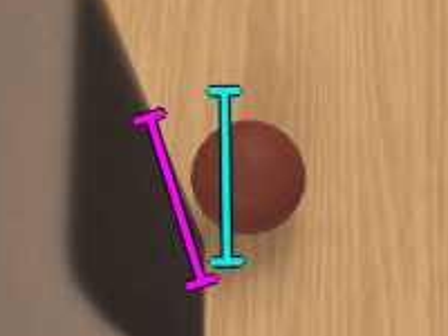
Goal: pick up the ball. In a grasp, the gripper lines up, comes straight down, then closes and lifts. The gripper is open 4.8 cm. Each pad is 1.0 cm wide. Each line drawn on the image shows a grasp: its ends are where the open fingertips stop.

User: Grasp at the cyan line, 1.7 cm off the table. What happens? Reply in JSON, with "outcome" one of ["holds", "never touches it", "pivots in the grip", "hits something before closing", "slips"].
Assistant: {"outcome": "holds"}
